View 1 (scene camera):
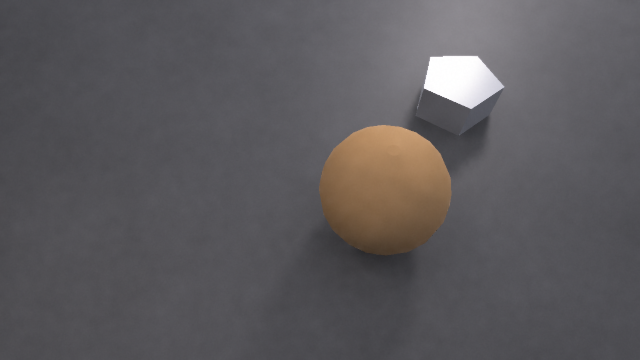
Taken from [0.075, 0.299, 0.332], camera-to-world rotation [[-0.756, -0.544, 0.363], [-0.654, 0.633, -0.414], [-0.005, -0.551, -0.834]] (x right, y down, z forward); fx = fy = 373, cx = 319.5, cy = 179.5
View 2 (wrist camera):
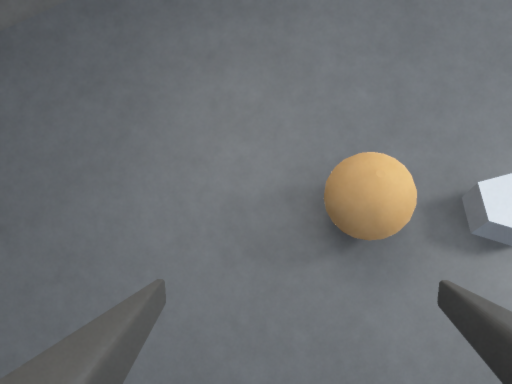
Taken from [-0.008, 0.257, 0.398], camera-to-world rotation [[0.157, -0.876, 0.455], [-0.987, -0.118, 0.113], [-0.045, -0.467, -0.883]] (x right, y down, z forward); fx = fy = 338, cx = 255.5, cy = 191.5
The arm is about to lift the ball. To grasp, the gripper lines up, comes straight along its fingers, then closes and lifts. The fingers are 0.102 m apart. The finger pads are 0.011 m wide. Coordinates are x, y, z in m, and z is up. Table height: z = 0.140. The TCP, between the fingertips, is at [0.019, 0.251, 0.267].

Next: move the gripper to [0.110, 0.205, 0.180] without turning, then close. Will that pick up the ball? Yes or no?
Yes

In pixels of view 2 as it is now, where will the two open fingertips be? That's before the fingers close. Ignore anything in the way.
[296, 198] and [442, 197]

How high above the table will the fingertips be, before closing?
0.040 m

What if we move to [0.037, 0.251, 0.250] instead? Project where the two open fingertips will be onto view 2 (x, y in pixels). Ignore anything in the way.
[187, 259] and [417, 259]
